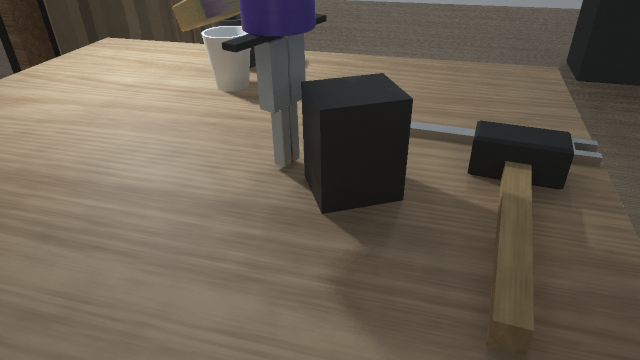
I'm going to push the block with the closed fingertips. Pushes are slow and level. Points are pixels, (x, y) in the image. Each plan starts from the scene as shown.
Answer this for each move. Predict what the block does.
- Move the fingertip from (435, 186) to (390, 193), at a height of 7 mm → It slides, and turns clockwise by about 20° (seen from above).
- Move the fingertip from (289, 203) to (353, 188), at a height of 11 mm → It slides, and turns counterclockwise by about 30° (seen from above).
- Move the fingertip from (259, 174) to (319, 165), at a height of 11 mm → It slides, and turns clockwise by about 25° (seen from above).
